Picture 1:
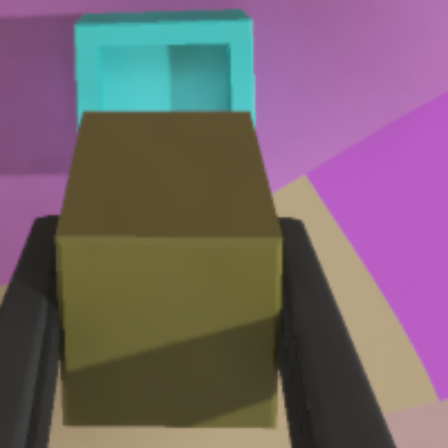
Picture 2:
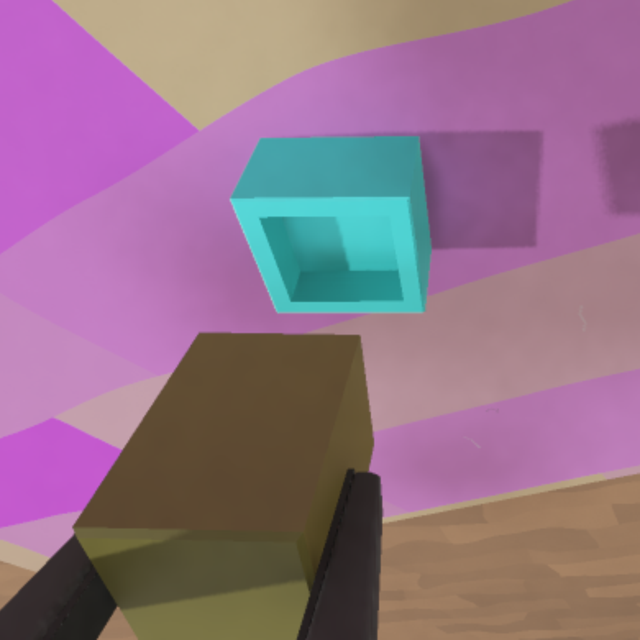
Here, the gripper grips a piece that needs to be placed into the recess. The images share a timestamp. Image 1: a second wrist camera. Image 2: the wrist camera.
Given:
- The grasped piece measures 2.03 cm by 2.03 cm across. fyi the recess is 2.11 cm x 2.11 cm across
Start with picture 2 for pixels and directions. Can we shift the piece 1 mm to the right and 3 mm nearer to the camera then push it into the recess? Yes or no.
No. That move goes the wrong way. Swing the piece's rear end 4° to the right and 12° further from the camera, pivoting on its leading end. Shift the piece 1 mm to the right and 3 mm further from the camera. Then slide it straight in.
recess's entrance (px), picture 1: [165, 111]
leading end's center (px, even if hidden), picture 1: [166, 184]
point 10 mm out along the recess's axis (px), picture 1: [165, 126]
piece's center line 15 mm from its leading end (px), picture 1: [167, 258]
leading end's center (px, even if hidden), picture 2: [293, 388]
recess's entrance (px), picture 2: [336, 262]
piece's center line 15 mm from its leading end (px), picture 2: [255, 486]
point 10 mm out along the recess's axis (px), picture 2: [324, 307]
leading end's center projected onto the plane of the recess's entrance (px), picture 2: [332, 249]
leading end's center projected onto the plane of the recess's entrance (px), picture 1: [166, 130]
